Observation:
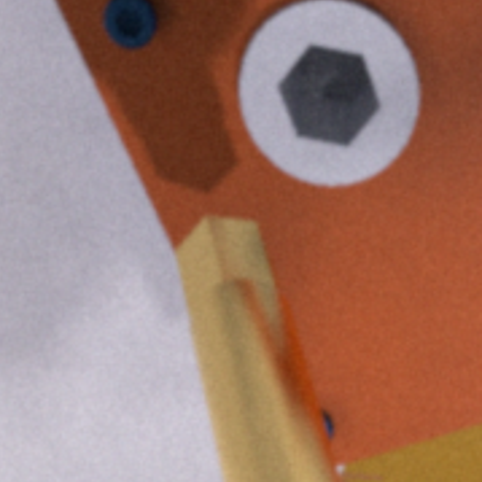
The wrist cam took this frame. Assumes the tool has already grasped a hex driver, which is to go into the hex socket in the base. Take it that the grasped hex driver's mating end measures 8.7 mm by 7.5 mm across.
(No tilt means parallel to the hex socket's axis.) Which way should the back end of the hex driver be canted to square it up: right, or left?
It should be canted left.

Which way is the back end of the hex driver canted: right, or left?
It's canted right.

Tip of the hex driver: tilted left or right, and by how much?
Left by 14°

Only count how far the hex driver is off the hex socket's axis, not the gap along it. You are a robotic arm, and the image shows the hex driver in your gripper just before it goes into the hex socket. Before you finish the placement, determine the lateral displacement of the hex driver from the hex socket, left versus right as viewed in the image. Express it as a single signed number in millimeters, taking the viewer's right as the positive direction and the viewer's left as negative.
-7.1 mm

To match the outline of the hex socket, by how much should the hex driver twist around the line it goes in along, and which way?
Anticlockwise, 3°.

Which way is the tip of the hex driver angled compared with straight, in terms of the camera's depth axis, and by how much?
Toward the camera, 6°

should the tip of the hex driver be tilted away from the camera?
yes

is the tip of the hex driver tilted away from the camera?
no

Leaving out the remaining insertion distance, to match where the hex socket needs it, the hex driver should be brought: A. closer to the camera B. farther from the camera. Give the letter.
A

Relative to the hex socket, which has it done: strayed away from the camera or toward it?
away

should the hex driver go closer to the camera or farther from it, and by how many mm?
closer to the camera, 11.9 mm
